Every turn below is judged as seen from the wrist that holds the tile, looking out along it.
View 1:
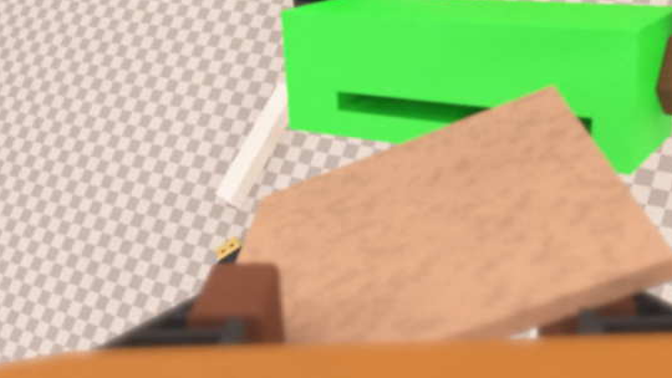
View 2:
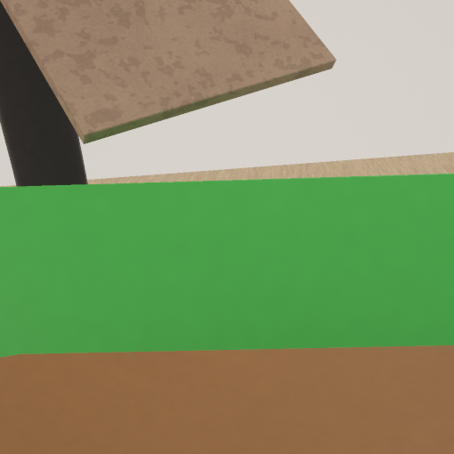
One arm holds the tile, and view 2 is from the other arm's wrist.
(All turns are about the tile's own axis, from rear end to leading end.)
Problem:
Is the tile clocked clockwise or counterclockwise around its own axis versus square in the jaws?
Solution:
counterclockwise
